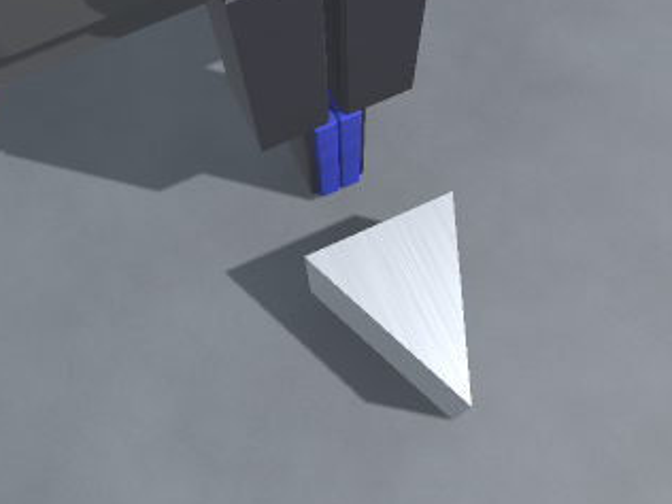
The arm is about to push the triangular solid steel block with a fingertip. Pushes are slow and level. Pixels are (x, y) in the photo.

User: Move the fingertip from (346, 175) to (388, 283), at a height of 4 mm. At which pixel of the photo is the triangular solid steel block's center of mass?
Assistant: (404, 299)

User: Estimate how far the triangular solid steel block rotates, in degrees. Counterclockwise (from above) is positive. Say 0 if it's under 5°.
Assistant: 0
